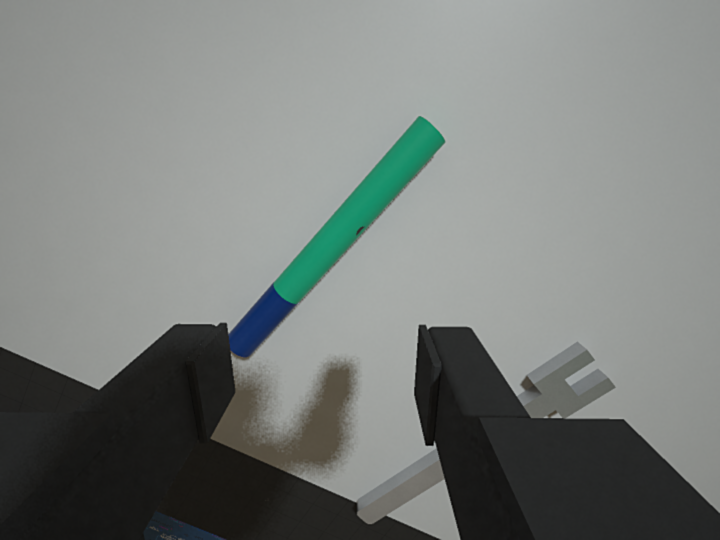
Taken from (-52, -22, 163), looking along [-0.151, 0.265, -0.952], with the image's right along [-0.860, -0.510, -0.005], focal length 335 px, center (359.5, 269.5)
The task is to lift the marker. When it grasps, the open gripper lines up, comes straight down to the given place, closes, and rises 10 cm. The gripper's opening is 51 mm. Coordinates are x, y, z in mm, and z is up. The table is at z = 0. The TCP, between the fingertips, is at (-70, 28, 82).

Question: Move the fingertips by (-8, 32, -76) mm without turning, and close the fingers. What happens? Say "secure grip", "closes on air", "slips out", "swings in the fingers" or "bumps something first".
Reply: bumps something first

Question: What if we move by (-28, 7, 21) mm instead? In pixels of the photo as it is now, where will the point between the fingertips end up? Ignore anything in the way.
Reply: (405, 485)

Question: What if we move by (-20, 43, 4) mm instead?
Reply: (310, 500)

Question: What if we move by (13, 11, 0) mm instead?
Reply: (265, 367)

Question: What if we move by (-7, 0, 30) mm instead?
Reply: (337, 458)

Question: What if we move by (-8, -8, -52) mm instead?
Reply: (362, 285)

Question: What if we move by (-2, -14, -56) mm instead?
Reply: (358, 263)

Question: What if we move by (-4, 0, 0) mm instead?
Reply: (335, 365)

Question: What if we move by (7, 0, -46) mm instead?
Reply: (321, 287)
